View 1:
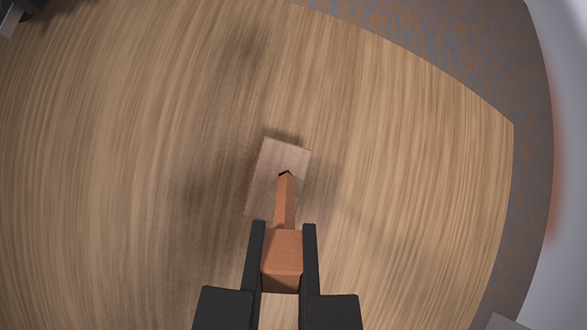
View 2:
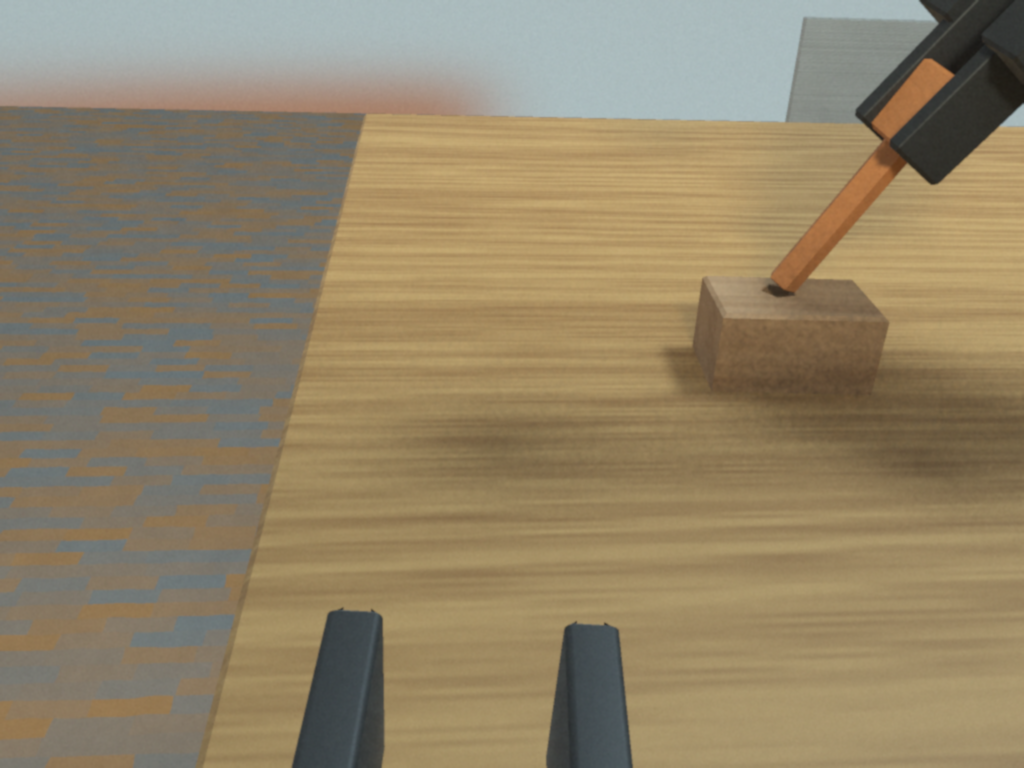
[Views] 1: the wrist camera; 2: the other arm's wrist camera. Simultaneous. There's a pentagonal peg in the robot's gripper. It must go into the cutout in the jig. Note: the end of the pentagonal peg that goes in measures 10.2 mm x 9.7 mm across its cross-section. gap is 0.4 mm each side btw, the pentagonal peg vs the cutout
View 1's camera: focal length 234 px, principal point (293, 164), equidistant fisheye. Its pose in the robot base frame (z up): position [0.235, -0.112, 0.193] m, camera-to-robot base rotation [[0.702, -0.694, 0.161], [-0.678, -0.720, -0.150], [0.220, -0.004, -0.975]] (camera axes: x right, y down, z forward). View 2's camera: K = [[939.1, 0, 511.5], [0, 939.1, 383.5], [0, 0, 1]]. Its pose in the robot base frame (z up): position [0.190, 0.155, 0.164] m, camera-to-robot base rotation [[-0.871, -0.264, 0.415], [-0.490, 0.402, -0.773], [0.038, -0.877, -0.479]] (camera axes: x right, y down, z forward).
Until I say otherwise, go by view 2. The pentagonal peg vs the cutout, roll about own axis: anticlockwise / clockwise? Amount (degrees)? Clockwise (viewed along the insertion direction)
anticlockwise, 14 degrees
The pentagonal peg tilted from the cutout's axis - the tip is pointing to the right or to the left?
left
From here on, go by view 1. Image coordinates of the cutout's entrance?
(286, 178)
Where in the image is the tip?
(286, 179)
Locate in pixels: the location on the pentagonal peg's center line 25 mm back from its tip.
(285, 202)
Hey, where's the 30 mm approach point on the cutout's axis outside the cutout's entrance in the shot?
(297, 181)
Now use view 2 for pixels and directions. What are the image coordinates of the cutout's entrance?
(778, 290)
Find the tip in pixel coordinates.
(781, 283)
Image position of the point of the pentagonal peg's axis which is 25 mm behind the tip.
(833, 222)
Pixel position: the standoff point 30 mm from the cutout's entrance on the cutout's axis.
(795, 201)
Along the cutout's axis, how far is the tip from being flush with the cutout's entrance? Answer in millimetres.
2.5 mm
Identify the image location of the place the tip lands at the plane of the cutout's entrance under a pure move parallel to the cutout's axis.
(779, 290)
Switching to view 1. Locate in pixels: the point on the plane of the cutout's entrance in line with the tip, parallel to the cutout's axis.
(286, 179)
